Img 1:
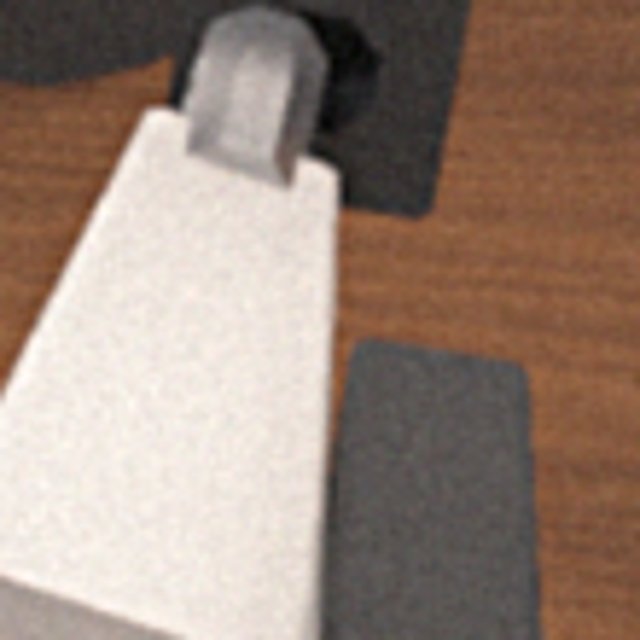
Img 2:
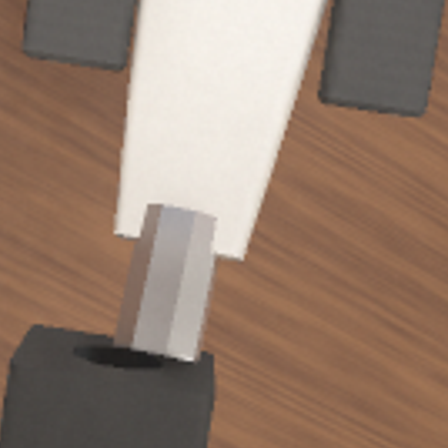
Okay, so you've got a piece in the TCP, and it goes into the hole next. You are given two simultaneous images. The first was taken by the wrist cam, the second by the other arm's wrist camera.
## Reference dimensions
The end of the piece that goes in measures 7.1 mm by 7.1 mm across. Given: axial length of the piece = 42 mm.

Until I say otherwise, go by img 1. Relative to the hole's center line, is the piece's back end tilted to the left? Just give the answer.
Yes

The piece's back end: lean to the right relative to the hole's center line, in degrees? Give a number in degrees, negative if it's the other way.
-3.4

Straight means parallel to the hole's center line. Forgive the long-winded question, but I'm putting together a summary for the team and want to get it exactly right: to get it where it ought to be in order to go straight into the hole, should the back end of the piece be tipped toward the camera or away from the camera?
Toward

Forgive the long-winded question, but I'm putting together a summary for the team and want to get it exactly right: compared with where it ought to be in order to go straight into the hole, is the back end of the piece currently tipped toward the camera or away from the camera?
Away

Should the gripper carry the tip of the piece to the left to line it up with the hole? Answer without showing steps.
No

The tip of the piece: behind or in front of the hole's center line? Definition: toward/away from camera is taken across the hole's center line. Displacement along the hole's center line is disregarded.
In front
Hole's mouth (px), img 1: (314, 73)
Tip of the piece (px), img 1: (263, 56)
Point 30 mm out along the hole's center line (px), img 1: (280, 356)
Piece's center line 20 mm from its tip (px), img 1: (200, 300)
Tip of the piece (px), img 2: (155, 354)
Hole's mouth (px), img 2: (117, 357)
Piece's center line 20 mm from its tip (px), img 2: (203, 130)
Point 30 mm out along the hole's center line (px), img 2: (171, 12)
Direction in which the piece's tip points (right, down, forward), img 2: [-0.21, 0.96, -0.17]
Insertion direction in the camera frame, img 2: [-0.15, 0.99, 0.06]
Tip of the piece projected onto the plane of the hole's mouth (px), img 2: (153, 365)
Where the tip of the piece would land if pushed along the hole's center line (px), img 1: (264, 49)

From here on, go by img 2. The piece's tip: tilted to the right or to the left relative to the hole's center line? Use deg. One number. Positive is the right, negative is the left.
-3.2

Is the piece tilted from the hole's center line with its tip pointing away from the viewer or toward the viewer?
Toward

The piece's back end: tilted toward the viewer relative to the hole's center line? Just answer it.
No
